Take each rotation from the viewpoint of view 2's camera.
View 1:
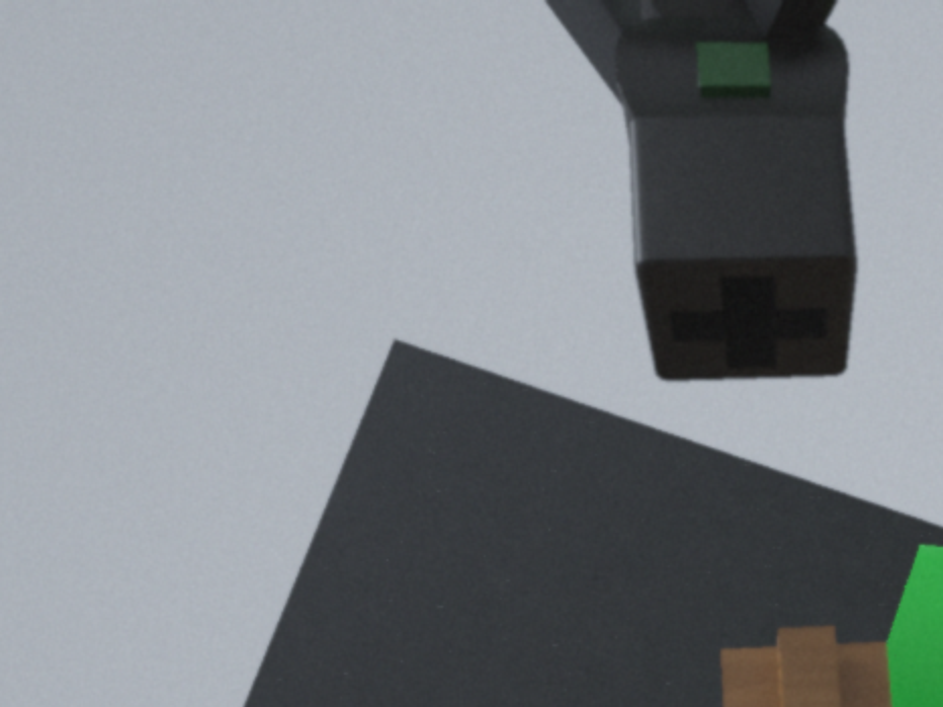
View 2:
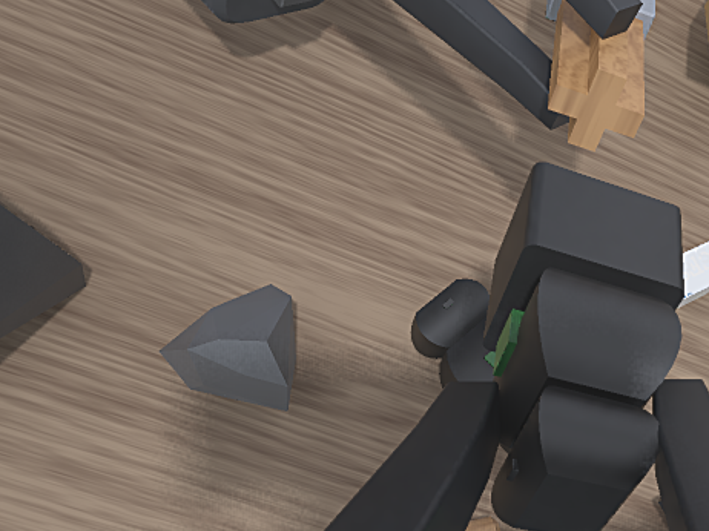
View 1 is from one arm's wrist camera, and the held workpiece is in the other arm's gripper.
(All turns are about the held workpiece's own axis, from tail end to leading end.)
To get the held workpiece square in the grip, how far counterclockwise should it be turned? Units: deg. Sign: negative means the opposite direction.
23
